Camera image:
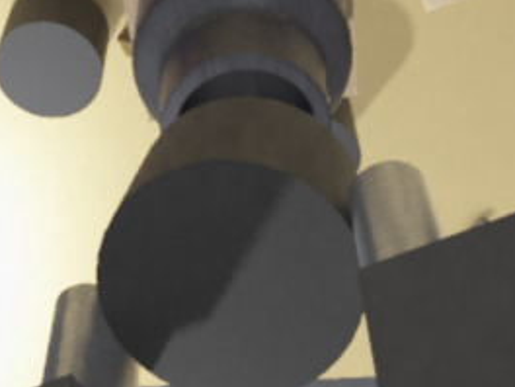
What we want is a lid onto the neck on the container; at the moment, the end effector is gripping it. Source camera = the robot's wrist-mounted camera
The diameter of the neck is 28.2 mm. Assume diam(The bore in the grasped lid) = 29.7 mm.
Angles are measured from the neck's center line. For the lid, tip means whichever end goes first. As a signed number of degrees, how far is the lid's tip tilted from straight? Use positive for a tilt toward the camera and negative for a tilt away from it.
-15.7°
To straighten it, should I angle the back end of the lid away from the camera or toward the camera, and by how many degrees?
Away from the camera, 15.7 degrees
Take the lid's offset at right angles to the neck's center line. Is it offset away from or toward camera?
Toward
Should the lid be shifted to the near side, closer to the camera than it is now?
No
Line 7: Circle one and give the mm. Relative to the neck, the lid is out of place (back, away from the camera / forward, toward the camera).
Forward, toward the camera, 1 mm
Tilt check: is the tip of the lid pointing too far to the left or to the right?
right
